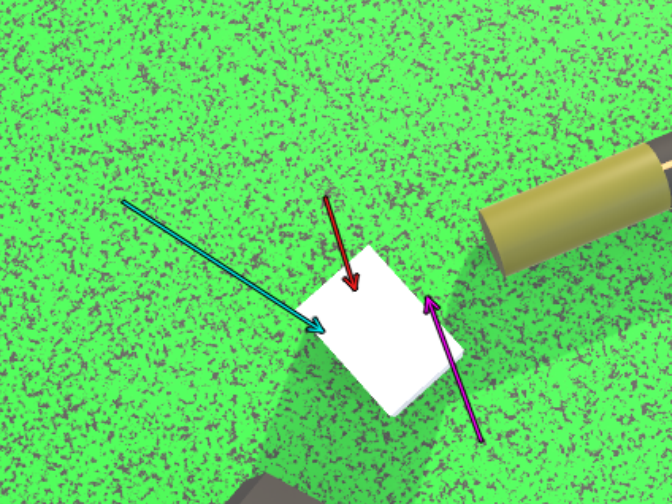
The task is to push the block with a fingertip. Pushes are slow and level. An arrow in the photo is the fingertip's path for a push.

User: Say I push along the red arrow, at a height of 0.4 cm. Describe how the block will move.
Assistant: It slides along with almost no turn.
